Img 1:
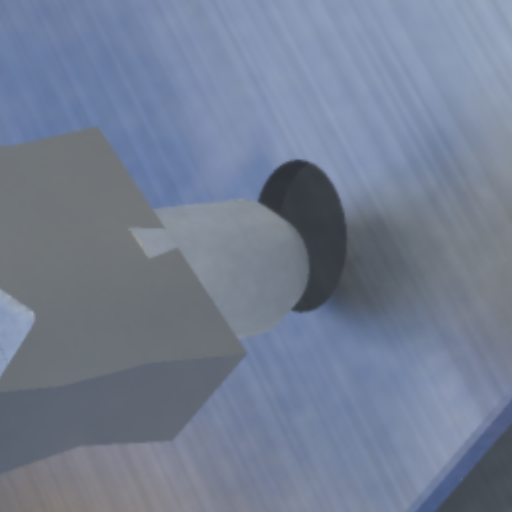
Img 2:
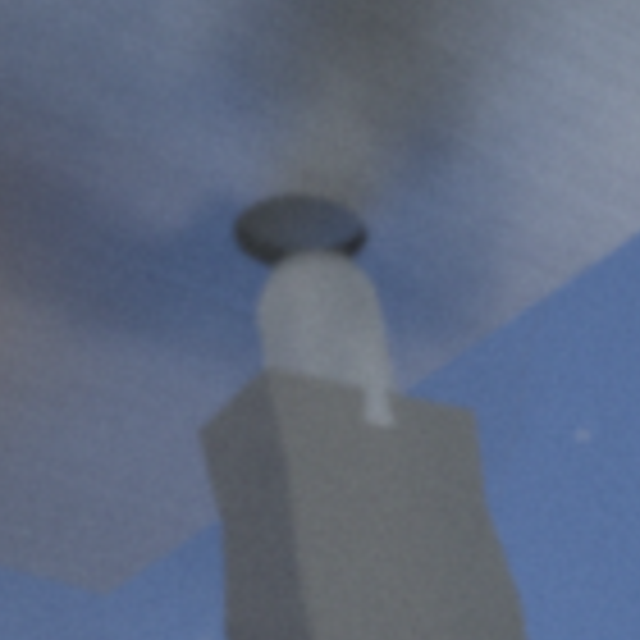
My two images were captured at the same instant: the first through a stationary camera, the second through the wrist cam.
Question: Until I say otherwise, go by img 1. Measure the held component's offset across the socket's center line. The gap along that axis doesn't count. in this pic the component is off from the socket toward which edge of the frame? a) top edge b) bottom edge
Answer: b
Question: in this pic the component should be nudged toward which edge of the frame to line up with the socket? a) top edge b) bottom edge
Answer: a
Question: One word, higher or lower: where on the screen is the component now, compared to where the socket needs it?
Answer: lower
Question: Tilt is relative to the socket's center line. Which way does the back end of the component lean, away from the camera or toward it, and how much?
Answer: Toward the camera, 10 degrees.
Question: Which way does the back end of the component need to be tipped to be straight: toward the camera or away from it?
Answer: The back end needs to be tipped away from the camera.
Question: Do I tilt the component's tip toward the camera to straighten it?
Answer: Yes.
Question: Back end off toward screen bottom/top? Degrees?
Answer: Toward screen bottom, 3°
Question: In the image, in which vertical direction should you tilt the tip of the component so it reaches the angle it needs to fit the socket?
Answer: Down
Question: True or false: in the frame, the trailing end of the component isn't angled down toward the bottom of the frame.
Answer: False
